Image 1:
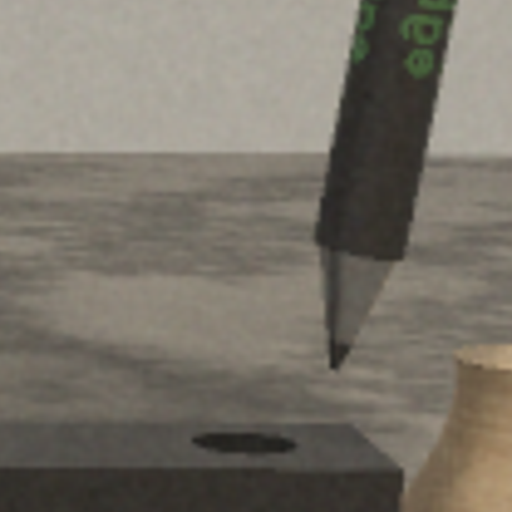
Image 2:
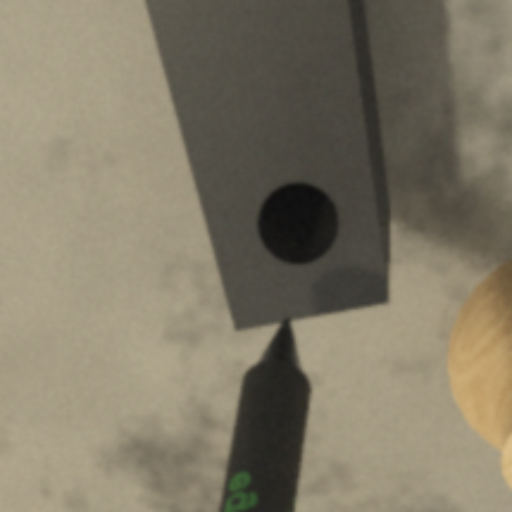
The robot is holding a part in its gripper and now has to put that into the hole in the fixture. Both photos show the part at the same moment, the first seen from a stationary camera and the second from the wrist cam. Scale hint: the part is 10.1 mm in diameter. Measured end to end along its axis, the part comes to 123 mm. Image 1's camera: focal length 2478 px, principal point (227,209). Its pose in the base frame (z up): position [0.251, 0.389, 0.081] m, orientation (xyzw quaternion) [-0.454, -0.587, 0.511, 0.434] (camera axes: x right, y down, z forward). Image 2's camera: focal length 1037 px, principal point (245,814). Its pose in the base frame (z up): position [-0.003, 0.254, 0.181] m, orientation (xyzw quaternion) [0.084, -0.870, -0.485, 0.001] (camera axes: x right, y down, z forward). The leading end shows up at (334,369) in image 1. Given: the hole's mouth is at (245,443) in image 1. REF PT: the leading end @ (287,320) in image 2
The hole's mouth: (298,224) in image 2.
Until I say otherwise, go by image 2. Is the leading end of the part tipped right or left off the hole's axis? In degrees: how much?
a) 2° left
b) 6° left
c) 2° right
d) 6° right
c

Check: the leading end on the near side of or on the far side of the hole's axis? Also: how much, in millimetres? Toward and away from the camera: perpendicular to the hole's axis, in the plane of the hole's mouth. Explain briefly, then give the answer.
Image 2: leading end at (287,320), hole at (298,224)
Image 1: leading end at (334,369), hole at (245,443)
Let g be the gap along the axis, d the offset away from image 2's camera, and s the offset to the right in image 2
s ≈ -0.2 mm
In image 2 it looks 12.5 mm out along the axis: 0.47 g + 0.88 d = 12.5
In image 1 it looks 8.4 mm out along the axis: 0.98 g - 0.02 d + 0.19 s = 8.4
Solving: g = 8.8 mm, d = 9.5 mm
Answer: Far side, 9.5 mm

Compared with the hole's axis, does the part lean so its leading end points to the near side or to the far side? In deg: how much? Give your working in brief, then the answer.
If it were straight, the part would be seen about 32° from end-on
It's seen about 41° from end-on
Its tail end leans 41 - 32 = 9° to the far side, so its leading end points to the near side
Answer: Near side, 9°
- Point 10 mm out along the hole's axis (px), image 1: (249,353)
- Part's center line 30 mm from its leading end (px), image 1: (388,100)
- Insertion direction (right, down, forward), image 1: [-0.05, 0.99, 0.10]
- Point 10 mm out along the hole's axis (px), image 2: (294,263)
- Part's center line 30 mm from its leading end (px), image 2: (262,476)
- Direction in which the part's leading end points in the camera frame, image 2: [0.13, -0.91, 0.40]
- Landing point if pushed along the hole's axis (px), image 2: (290,286)
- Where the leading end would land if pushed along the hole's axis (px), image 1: (330,449)
